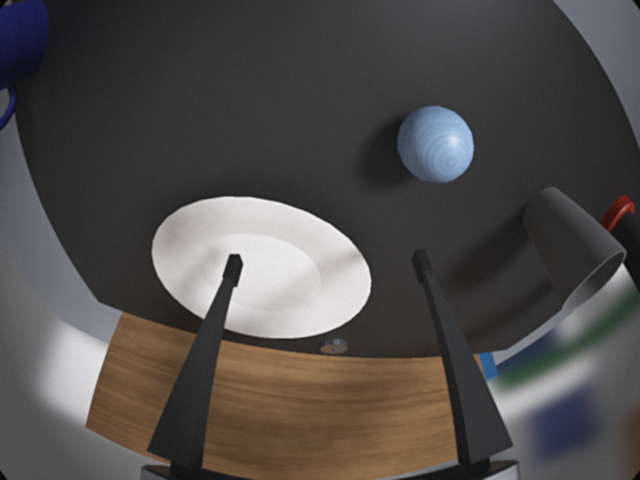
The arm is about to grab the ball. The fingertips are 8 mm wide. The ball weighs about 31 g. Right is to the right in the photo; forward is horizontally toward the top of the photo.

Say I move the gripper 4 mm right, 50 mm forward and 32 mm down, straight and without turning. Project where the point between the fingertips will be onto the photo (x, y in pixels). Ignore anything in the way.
(335, 155)

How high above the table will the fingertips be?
25 mm

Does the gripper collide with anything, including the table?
Yes.

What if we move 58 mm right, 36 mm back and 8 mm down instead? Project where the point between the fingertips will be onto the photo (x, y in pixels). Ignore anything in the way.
(403, 280)
